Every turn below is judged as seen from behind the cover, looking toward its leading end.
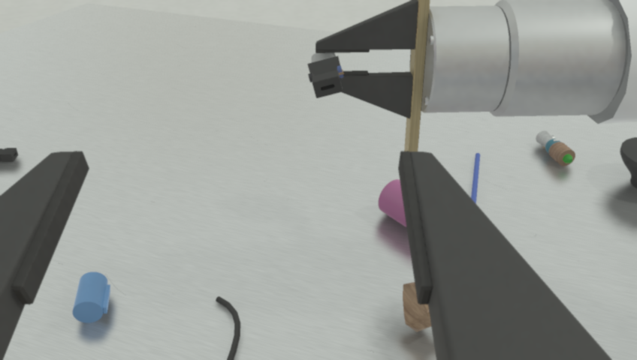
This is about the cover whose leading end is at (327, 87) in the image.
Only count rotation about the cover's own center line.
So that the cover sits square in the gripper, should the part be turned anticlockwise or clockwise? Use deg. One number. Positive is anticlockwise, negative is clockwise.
13.8
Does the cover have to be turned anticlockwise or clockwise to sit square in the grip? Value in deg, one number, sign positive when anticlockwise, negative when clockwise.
13.8
